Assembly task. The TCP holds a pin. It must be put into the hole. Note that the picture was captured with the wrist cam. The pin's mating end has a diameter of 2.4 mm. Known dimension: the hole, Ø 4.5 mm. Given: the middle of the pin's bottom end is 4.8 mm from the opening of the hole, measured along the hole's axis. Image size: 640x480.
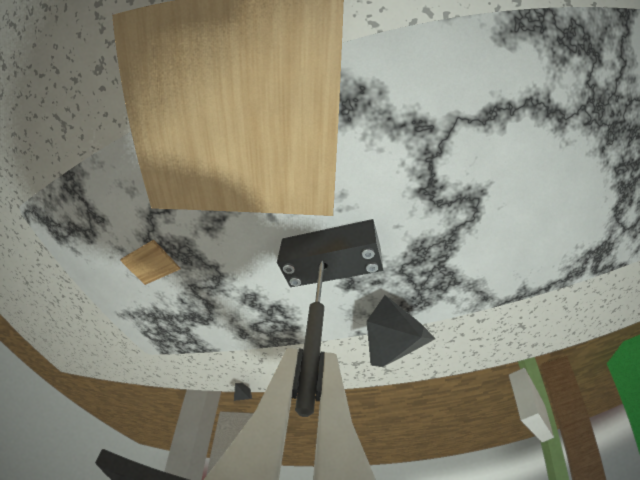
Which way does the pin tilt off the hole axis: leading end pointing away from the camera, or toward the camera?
toward

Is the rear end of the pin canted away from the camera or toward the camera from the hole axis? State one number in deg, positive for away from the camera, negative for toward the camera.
2

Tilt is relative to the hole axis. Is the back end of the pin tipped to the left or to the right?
left

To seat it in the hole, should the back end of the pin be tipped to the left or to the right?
right

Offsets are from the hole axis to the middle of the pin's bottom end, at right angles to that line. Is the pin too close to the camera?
Yes.

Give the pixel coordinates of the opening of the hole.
x=323, y=266

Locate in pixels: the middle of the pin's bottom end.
x=322, y=260

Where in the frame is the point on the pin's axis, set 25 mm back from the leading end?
x=317, y=298

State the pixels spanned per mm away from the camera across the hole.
1.3

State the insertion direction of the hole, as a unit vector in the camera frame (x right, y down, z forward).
[0.05, -0.61, 0.79]

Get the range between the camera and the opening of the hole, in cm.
17.8 cm

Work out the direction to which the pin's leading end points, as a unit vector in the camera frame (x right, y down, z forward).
[0.09, -0.63, 0.77]

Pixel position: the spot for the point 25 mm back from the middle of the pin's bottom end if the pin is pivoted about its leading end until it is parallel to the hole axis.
x=319, y=297

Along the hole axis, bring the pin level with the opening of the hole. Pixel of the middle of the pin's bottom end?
x=322, y=254
